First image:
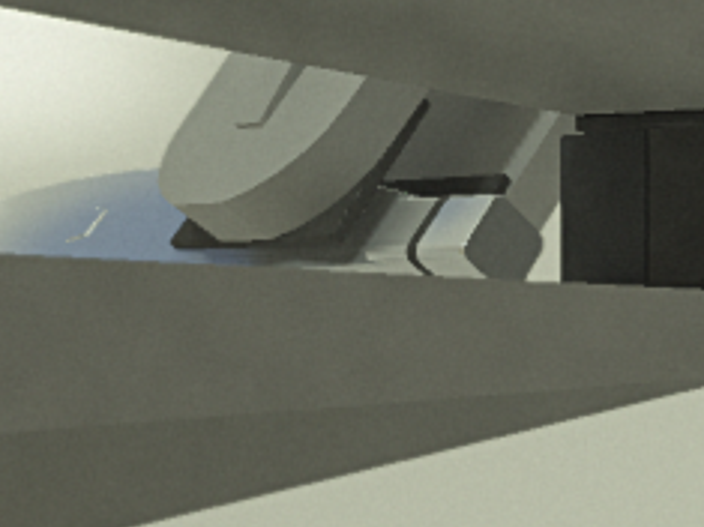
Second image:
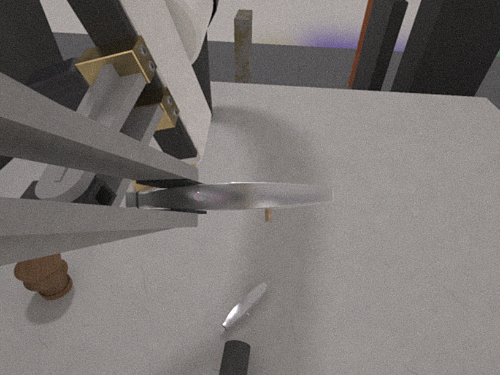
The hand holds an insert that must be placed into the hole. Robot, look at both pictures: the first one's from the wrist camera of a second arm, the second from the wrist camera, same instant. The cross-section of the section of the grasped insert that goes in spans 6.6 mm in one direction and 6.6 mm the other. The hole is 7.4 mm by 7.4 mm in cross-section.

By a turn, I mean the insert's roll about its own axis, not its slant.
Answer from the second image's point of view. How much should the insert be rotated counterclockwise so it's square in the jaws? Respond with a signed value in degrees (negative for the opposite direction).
-2
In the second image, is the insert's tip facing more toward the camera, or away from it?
away
